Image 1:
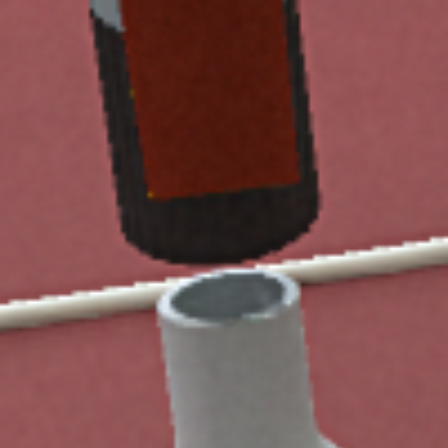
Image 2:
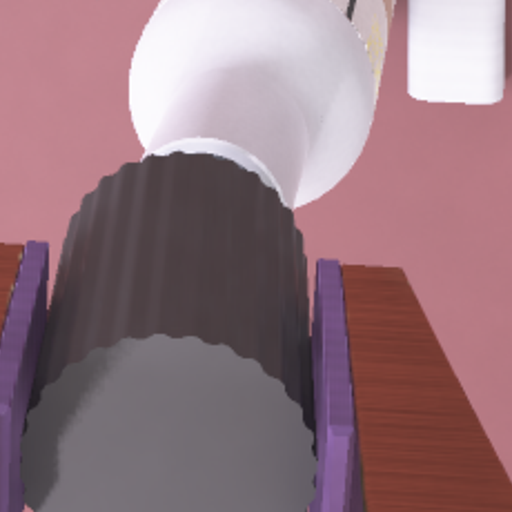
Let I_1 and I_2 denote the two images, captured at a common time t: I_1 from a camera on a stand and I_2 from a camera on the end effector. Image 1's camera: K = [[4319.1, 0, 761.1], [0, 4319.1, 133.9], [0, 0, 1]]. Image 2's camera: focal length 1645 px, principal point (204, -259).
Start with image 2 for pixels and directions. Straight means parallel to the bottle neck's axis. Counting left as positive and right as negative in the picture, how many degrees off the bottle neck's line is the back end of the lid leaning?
-8°
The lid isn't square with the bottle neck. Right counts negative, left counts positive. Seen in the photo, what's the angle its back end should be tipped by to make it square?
8°
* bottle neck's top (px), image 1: (227, 296)
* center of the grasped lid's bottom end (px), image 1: (220, 214)
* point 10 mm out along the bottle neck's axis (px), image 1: (217, 218)
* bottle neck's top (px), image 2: (205, 214)
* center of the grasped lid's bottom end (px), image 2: (184, 263)
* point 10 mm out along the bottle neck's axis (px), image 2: (187, 265)
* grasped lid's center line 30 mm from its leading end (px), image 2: (167, 466)
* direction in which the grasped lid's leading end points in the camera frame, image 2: [0.03, -0.22, 0.97]
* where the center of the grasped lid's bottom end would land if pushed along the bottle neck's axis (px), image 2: (203, 210)
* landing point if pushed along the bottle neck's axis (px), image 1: (231, 294)
